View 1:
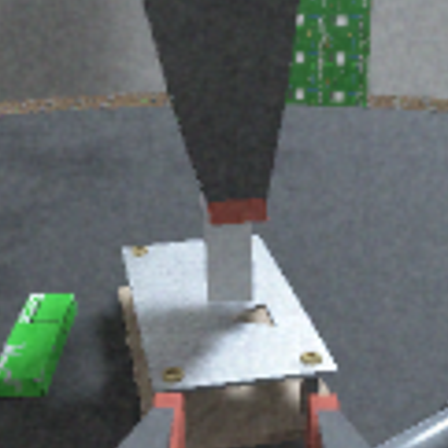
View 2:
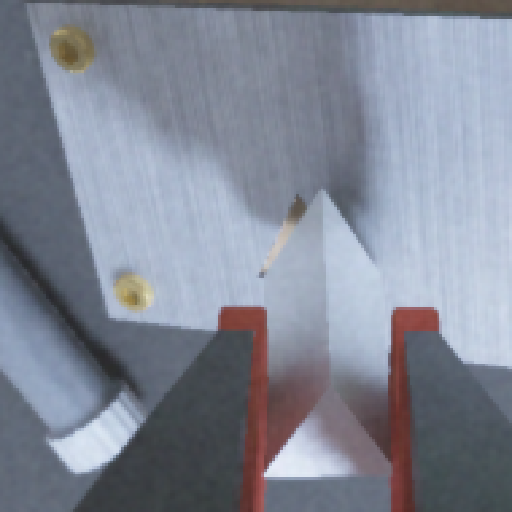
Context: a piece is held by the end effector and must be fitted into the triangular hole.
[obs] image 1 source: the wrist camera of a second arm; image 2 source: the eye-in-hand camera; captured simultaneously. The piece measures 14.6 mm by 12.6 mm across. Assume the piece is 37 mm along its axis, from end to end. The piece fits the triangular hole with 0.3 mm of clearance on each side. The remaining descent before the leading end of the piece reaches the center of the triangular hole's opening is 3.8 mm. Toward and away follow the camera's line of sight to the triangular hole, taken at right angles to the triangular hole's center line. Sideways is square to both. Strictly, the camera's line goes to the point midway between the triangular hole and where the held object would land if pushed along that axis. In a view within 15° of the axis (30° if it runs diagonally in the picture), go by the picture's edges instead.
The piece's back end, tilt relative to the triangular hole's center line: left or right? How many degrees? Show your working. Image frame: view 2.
Tip at (322, 245)
30 mm back along its center line: (328, 402)
If it were straight, that would be at (226, 391)
The difference has a component of 90.5 px right
At about 9.21 px/mm, that's 90.5 / 9.21 = 9.8 mm
Its back end leans asin(9.8 / 30) = 19° that way, so its tip points left
=> 19° right
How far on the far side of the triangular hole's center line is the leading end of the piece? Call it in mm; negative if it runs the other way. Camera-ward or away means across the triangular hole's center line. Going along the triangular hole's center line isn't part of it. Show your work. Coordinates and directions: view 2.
View 2: tip at (322, 245), triangular hole at (306, 254)
View 1: tip at (237, 299), triangular hole at (254, 315)
Let g be the gap along the axis, d the offset away from view 2's camera, and s the offset to the right in view 2
s ≈ 1.1 mm
In view 2 it looks -1.9 mm out along the axis: 0.64 g + 0.77 d = -1.9
In view 1 it looks 4.9 mm out along the axis: 0.88 g - 0.18 d + 0.44 s = 4.9
Solving: g = 3.9 mm, d = -5.7 mm
=> -5.7
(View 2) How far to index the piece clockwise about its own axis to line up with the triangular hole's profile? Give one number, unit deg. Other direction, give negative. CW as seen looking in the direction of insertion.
-7
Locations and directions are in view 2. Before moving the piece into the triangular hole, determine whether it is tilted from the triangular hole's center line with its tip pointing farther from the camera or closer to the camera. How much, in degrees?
11° farther
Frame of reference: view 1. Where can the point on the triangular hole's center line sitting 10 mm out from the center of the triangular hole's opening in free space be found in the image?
(254, 284)
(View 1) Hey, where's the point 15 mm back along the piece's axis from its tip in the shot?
(234, 246)
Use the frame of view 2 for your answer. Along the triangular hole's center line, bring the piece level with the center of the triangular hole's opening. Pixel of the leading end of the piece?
(332, 229)
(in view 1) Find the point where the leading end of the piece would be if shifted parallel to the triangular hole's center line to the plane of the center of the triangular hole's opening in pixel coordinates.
(237, 310)
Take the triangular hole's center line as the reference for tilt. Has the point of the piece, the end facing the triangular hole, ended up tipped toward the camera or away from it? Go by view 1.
Toward the camera
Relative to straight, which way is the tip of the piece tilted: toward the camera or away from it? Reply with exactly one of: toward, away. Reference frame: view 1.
toward
